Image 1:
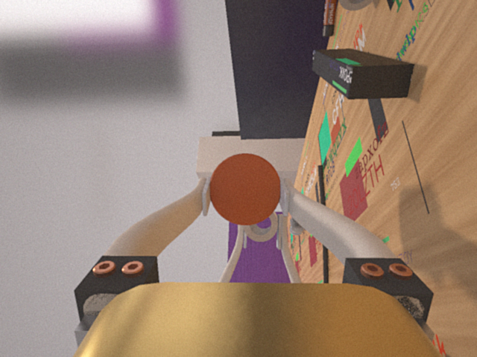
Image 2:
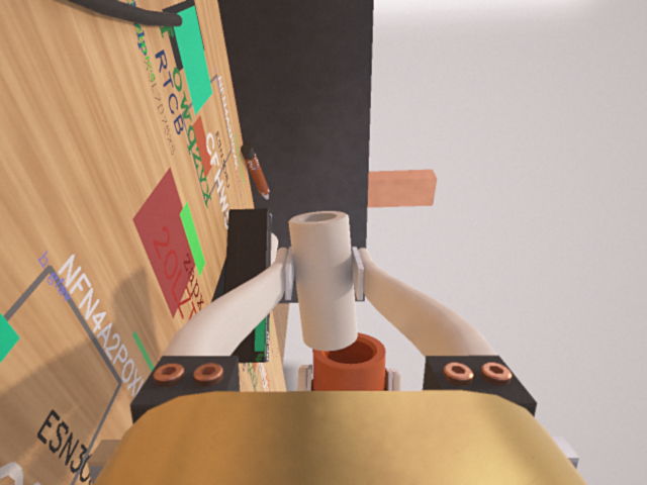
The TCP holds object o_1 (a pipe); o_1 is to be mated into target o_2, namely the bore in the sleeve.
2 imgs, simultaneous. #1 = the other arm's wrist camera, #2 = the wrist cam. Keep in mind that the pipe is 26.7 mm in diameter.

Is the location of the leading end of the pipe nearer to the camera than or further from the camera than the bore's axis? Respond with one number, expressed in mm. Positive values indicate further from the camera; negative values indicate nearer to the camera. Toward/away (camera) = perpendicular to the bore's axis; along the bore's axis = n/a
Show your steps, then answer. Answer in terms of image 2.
Leading end at (330, 335), bore at (349, 348)
Gap along the axis ≈ 21.5 mm
Pushed straight in, it lands at (330, 374)
Its miss has a component of 26.6 px nearer to the camera
Scale that way ≈ 1.01 px/mm
Offset = 26.6 / 1.01 = 26.3 mm
=> -26.3
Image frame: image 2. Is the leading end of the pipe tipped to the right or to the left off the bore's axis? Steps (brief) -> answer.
Leading end at (330, 335)
50 mm back along its center line: (320, 237)
If it were straight, that would be at (330, 236)
The difference has a component of 9.9 px to the left
At about 2.2 px/mm, that's 9.9 / 2.2 = 4.5 mm
Its rear end leans asin(4.5 / 50) = 5° that way, so its leading end points to the right
=> Right
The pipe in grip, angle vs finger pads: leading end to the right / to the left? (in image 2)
Right
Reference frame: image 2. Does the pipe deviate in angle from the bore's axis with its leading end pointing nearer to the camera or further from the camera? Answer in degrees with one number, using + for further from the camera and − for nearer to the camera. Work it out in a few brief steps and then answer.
If it were straight, the pipe would be seen about 62° from end-on
It's seen about 60° from end-on
Its rear end leans 62 - 60 = 2° nearer to the camera, so its leading end points further from the camera
=> 2
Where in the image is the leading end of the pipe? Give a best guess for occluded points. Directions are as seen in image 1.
(260, 224)
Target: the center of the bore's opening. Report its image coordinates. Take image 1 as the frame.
(245, 189)
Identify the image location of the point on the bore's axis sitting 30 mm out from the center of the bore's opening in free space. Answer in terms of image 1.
(246, 190)
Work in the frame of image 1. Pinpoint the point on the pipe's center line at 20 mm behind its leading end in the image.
(261, 222)
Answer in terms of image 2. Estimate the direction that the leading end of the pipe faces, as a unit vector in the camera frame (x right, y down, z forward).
[0.09, 0.96, 0.28]
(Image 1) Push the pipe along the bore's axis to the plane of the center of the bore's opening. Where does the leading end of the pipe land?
(261, 227)
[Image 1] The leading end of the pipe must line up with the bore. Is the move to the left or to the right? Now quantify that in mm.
10.8 mm left
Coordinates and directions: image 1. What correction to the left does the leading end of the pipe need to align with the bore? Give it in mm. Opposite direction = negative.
10.8
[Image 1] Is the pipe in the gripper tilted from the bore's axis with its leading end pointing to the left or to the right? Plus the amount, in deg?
5° left
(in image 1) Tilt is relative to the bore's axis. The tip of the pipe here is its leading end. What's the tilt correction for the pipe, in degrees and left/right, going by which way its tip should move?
5° right
